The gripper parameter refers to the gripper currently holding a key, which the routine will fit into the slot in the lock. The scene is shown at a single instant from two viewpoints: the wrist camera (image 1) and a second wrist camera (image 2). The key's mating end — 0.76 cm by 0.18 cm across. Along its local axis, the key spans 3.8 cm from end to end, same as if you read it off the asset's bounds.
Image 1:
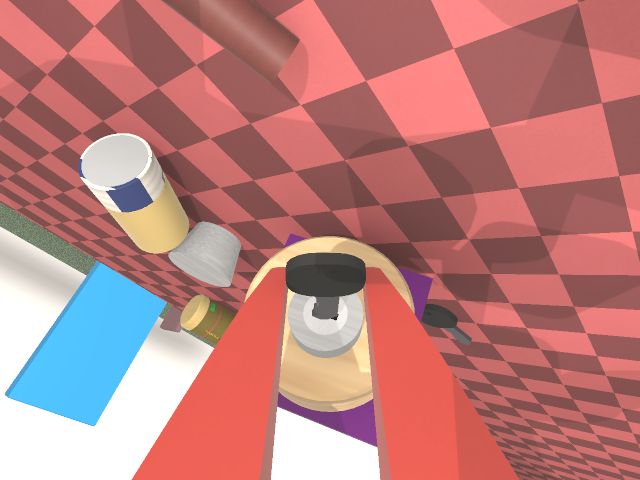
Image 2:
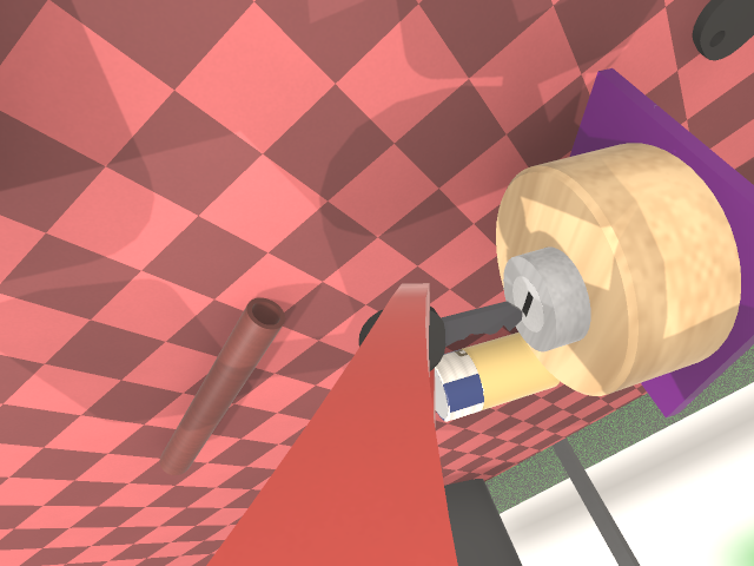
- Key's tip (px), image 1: [324, 316]
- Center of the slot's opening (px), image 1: [325, 313]
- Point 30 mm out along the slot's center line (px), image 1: [321, 271]
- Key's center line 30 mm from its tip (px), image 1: [325, 273]
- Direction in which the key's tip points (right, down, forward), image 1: [-0.02, 0.48, 0.87]
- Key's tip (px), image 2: [520, 313]
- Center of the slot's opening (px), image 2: [527, 304]
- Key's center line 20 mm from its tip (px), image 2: [438, 334]
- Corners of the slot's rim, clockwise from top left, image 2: [528, 290], [533, 297], [526, 317], [521, 310]
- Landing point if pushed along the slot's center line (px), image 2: [532, 310]
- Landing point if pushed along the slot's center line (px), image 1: [324, 319]
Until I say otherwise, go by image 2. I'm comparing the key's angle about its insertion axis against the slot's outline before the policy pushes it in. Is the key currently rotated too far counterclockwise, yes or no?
Yes.
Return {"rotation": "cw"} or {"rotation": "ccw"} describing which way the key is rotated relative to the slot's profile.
{"rotation": "ccw"}
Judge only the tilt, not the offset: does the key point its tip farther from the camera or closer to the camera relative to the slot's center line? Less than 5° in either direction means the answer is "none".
none
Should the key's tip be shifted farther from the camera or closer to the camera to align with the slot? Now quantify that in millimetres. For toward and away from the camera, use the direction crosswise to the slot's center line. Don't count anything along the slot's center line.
Farther, 1.5 mm
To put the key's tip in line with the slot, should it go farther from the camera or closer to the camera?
Farther
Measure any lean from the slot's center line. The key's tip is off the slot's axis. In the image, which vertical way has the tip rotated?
Down
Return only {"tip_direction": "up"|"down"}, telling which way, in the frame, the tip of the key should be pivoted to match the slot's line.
{"tip_direction": "up"}
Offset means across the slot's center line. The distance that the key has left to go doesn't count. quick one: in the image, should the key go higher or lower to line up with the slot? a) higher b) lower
a
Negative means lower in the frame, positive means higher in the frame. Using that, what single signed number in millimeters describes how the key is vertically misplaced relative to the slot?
-1.6 mm
